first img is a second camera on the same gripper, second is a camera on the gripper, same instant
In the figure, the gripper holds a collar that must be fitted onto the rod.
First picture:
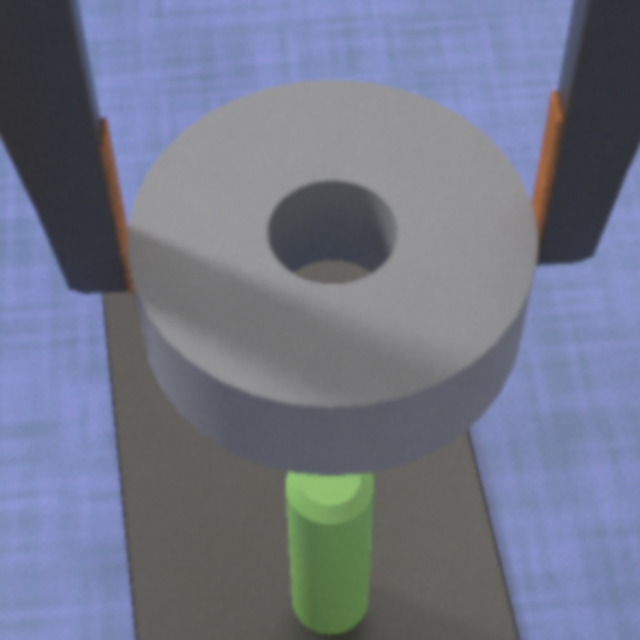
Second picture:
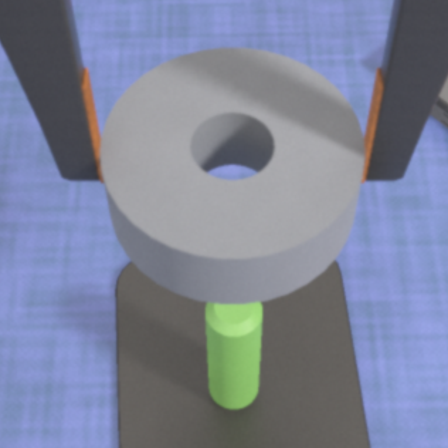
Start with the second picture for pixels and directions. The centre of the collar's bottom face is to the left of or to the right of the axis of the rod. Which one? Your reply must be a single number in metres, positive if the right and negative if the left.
-0.0003
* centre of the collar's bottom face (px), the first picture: [332, 309]
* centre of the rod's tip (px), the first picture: [329, 478]
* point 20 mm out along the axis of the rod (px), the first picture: [329, 407]
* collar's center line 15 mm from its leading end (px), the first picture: [332, 233]
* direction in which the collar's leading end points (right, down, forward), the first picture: [0.00, 0.54, 0.84]
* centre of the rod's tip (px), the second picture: [234, 306]
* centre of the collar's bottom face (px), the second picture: [232, 196]
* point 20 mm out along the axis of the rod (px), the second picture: [234, 259]
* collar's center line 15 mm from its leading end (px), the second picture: [232, 146]
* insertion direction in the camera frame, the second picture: [0.00, 0.54, 0.84]
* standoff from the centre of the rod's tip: 0.0426 m
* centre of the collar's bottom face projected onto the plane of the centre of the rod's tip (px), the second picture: [232, 307]
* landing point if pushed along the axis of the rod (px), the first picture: [332, 477]
